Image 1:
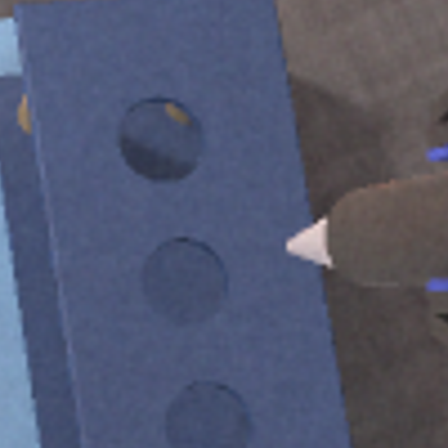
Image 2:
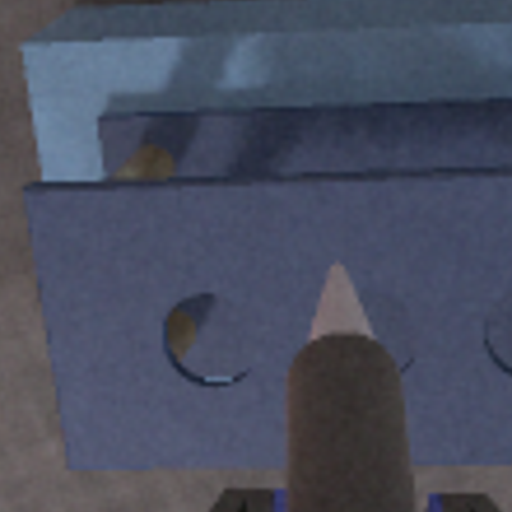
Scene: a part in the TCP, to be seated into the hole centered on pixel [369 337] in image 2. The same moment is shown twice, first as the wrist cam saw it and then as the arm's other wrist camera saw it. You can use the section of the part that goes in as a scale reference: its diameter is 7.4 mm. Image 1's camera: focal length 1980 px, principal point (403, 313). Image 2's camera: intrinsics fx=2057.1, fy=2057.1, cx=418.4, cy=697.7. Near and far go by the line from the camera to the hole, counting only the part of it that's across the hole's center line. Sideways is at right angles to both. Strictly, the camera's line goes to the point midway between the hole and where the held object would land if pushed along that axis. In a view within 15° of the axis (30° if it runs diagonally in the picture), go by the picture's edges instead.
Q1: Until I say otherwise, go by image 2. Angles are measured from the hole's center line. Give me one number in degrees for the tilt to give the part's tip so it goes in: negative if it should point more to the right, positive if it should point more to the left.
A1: -10°

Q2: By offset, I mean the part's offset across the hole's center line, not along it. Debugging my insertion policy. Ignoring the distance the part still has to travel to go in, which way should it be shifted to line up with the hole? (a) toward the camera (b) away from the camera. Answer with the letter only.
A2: b

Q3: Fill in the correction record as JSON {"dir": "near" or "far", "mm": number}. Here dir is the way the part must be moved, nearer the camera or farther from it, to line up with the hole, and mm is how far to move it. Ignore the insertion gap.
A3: {"dir": "far", "mm": 8.1}

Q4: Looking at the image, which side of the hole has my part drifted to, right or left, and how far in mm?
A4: Left, 5.4 mm

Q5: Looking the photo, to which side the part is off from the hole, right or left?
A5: Left

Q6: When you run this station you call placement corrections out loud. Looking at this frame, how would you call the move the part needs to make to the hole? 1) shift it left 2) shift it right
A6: 2
